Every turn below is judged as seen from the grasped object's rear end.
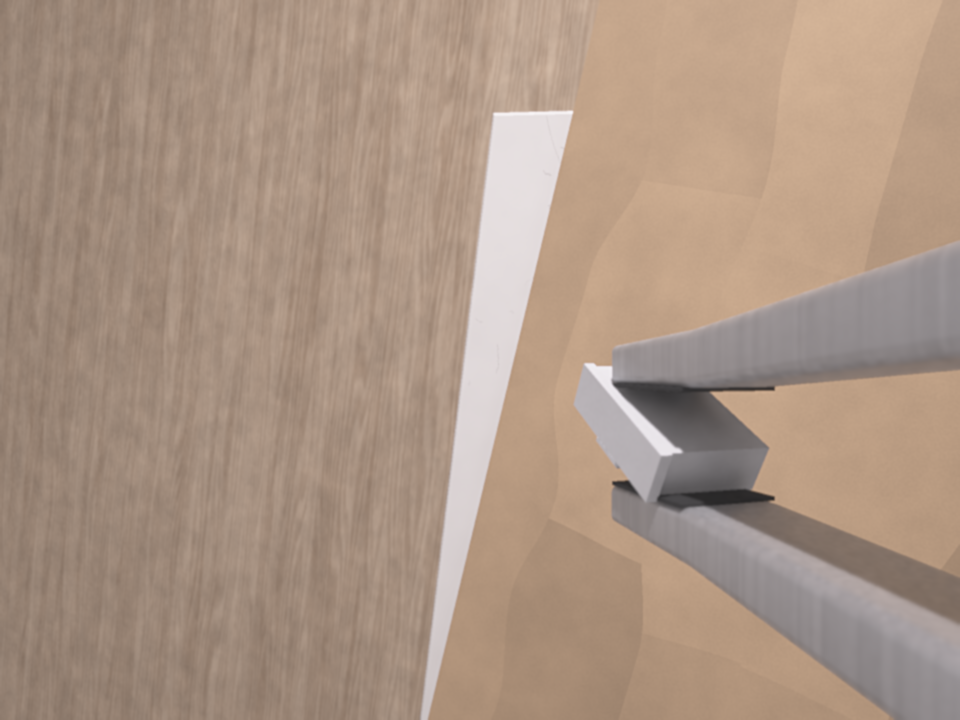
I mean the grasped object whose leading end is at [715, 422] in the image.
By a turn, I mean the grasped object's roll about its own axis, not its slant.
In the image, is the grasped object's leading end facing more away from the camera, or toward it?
away
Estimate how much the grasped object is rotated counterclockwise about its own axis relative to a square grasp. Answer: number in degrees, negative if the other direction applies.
-28.8
